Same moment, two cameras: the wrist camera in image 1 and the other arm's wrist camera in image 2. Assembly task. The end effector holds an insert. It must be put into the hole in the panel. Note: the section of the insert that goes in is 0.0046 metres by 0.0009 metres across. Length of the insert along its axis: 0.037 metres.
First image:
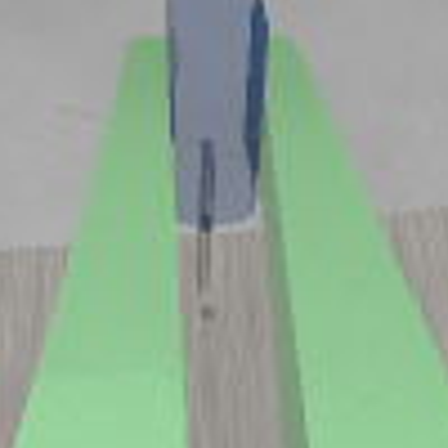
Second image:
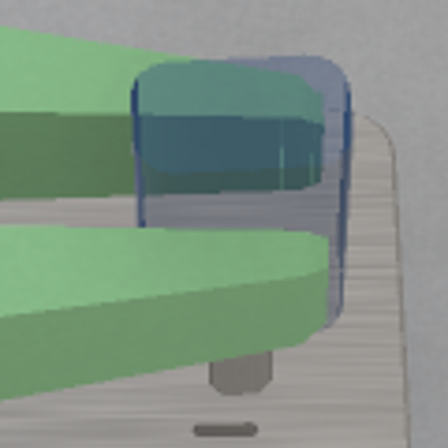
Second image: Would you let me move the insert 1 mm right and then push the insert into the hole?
Not yet. That move goes the wrong way. Swing the insert's back end 7 deg farther from the camera, pivoting on its lower end. Turn it 3 deg clockwise, as seen from its back end. Shift the insert 1 mm left. Then guide it straight in.
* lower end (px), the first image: (200, 285)
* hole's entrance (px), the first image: (207, 322)
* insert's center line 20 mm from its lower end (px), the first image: (209, 143)
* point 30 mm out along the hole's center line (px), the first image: (183, 111)
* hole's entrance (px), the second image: (225, 430)
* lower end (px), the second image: (240, 391)
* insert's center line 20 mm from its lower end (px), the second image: (241, 251)
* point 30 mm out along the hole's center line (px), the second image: (222, 176)
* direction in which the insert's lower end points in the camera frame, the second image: [-0.04, 0.51, 0.86]
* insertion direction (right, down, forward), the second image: [-0.03, 0.60, 0.80]
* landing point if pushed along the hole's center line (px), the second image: (240, 427)
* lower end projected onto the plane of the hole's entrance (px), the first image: (204, 315)
